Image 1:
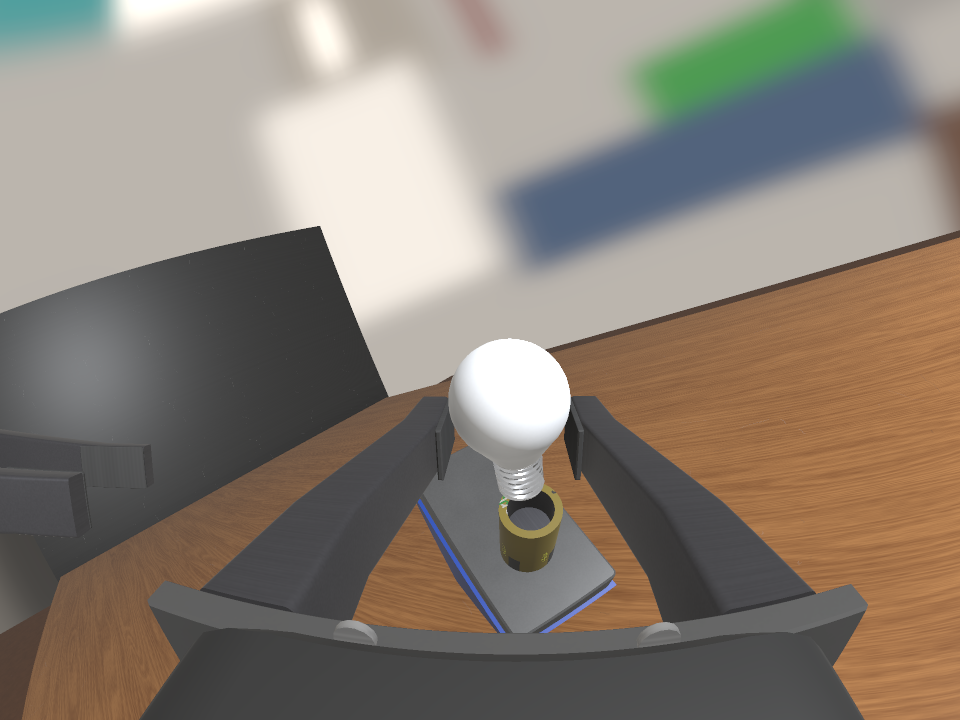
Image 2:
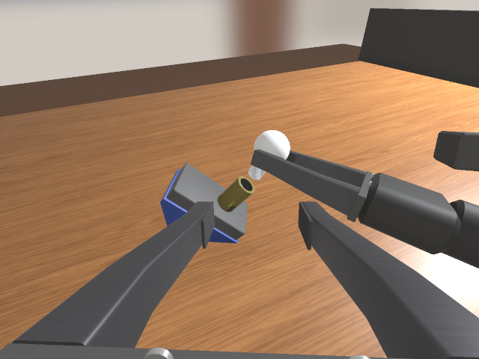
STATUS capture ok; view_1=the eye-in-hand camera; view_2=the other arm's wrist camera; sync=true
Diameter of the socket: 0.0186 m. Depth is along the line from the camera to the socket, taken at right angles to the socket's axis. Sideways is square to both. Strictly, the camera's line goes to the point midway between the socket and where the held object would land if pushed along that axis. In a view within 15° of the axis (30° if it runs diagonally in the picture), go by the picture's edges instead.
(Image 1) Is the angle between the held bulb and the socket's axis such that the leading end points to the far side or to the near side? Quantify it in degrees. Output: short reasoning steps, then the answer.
If it were straight, the held bulb would be seen about 30° from end-on
It's seen about 41° from end-on
Its back end leans 41 - 30 = 11° to the far side, so its leading end points to the near side
Answer: 11° to the near side
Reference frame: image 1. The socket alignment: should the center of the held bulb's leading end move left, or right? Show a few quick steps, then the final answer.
Leading end at (521, 484), socket at (530, 509)
Gap along the axis ≈ 17.3 mm
Pushed straight in, it lands at (520, 505)
Its miss has a component of 11.2 px left
Scale that way ≈ 2.58 px/mm
Offset = 11.2 / 2.58 = 4.3 mm
Answer: right
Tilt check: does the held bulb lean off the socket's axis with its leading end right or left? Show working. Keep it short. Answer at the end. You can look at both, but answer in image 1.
Leading end at (521, 484)
50 mm back along its center line: (504, 368)
If it were straight, that would be at (525, 392)
The difference has a component of 22.6 px left
At about 3.58 px/mm, that's 22.6 / 3.58 = 6.3 mm
Its back end leans asin(6.3 / 50) = 7° that way, so its leading end points right
Answer: right
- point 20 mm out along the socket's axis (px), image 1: (533, 483)
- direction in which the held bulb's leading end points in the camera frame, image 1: [0.15, 0.83, 0.53]
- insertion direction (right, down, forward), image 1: [0.05, 0.71, 0.70]
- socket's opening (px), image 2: (246, 184)
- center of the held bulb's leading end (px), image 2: (254, 175)
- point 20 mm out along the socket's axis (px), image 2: (258, 174)
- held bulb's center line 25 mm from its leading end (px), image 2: (265, 158)
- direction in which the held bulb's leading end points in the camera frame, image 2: [-0.44, 0.71, 0.56]
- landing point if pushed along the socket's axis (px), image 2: (244, 184)
